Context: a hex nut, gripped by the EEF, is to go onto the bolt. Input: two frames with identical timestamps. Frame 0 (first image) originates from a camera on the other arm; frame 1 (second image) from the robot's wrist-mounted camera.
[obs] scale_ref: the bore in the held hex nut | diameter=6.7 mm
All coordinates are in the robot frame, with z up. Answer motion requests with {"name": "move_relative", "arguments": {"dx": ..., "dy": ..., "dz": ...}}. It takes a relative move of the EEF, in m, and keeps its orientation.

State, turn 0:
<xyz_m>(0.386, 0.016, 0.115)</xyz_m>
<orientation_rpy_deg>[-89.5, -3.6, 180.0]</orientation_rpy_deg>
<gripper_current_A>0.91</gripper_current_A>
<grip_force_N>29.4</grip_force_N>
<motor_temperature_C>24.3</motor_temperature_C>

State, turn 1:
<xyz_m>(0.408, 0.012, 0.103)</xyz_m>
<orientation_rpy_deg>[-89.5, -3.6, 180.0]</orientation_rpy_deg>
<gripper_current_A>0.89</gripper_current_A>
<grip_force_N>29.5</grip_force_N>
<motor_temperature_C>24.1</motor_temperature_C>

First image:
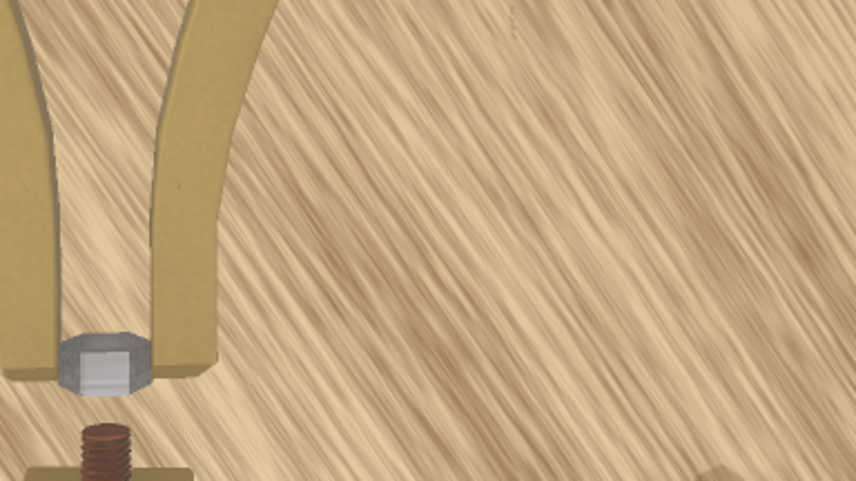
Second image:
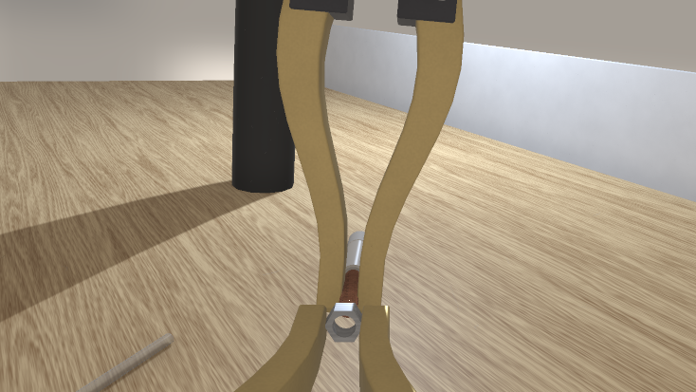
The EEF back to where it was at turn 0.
{"name": "move_relative", "arguments": {"dx": -0.022, "dy": 0.004, "dz": 0.012}}
